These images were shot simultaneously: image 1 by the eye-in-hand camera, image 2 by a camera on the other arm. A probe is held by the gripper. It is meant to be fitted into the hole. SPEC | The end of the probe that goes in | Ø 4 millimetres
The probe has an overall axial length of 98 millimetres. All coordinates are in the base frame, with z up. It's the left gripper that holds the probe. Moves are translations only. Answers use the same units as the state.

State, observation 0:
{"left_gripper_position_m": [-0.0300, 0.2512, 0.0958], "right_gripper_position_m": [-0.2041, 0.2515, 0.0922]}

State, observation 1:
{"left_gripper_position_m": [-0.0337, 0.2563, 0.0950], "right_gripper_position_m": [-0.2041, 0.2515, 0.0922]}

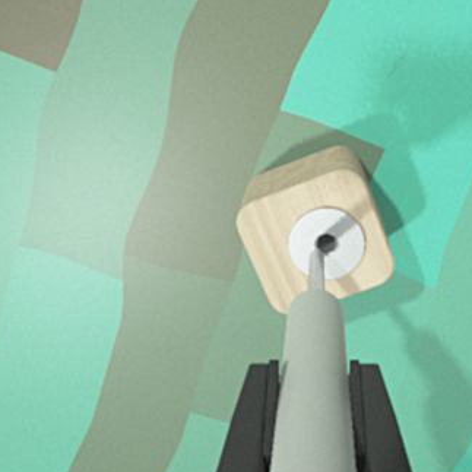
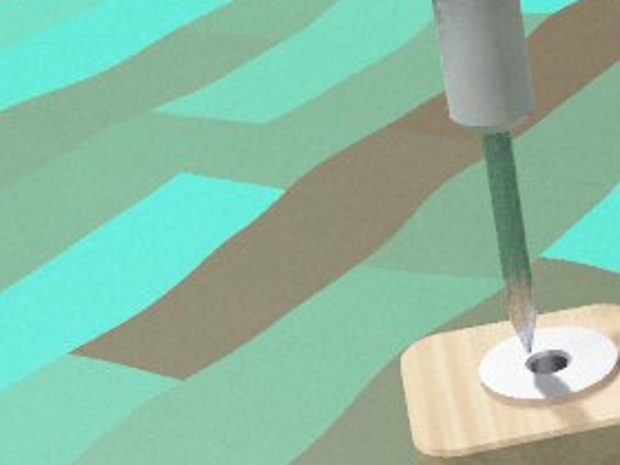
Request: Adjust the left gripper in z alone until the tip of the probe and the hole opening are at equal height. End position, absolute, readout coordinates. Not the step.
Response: [-0.0337, 0.2563, 0.0933]

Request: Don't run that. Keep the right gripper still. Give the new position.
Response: [-0.2041, 0.2515, 0.0922]
